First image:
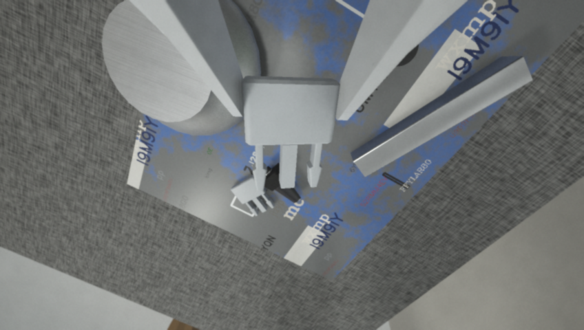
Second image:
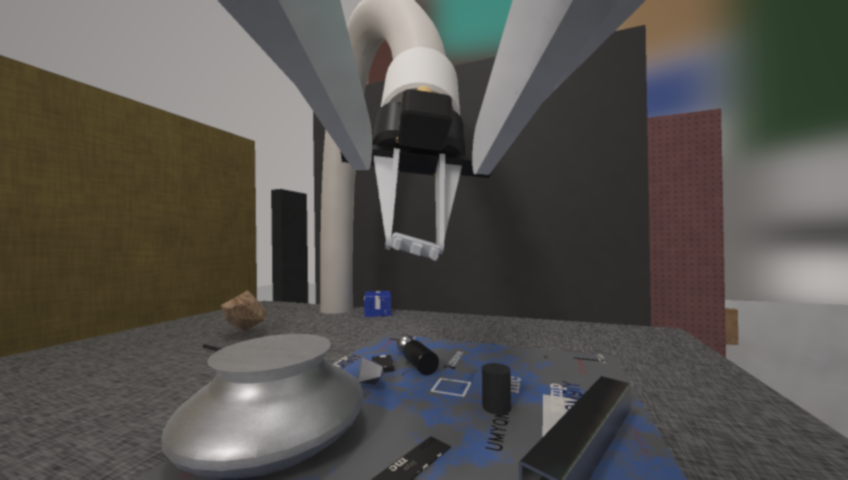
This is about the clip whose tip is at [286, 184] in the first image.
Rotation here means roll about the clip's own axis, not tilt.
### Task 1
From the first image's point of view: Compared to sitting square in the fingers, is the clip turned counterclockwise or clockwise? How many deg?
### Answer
11° counterclockwise

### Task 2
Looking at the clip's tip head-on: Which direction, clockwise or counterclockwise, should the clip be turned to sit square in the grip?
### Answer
counterclockwise
